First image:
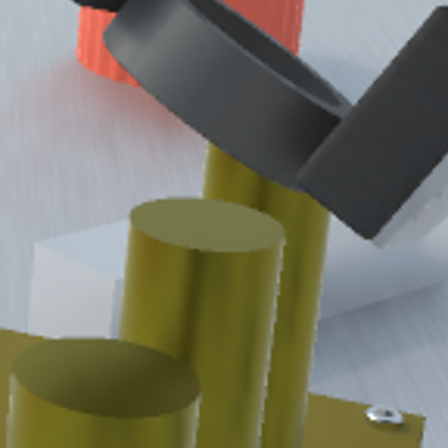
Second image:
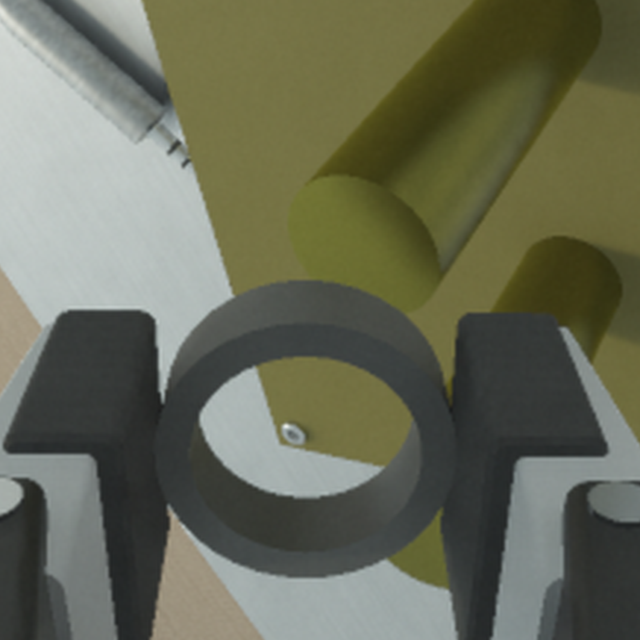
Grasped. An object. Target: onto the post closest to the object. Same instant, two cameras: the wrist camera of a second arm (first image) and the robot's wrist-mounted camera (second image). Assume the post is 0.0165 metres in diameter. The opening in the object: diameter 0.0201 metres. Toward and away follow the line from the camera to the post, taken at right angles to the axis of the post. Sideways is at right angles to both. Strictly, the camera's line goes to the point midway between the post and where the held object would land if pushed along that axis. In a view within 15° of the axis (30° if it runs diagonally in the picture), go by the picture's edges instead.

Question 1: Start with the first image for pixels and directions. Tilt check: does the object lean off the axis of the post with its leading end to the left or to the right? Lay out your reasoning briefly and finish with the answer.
Leading end at [204, 111]
10 mm back along its center line: [266, 34]
If it were straight, that would be at [214, 17]
The difference has a component of 53.8 px to the right
At about 10.25 px/mm, that's 53.8 / 10.25 = 5.2 mm
Its rear end leans asin(5.2 / 10) = 31° that way, so its leading end points to the left
Answer: left

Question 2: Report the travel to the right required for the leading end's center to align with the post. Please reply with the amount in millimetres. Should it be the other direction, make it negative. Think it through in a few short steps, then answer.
Leading end at [204, 111], post at [206, 223]
Gap along the axis ≈ 14.9 mm
Pushed straight on, it lands at [190, 246]
Its miss has a component of 14.0 px to the left
Scale that way ≈ 9.69 px/mm
Offset = 14.0 / 9.69 = 1.4 mm
Answer: 1.4

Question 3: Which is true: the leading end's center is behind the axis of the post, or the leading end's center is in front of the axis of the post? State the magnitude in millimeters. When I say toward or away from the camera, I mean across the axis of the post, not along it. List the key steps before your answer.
The first image: leading end at [204, 111], post at [206, 223]
The second image: leading end at [305, 408], post at [362, 248]
Let g be the gap along the axis, d the offset away from the first image's camera, and s the offset to the right in the first image
s ≈ -1.4 mm
In the first image it looks 11.4 mm out along the axis: 0.94 g + 0.34 d = 11.4
In the second image it looks 5.0 mm across the axis (right is positive): -0.77 d + 0.64 s = 5.0
Solving: g = 14.9 mm, d = -7.7 mm
Answer: in front, 7.7 mm
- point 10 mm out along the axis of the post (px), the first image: [216, 136]
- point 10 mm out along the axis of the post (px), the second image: [314, 310]
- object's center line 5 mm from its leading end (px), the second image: [305, 436]
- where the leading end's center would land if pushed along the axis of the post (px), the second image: [375, 311]
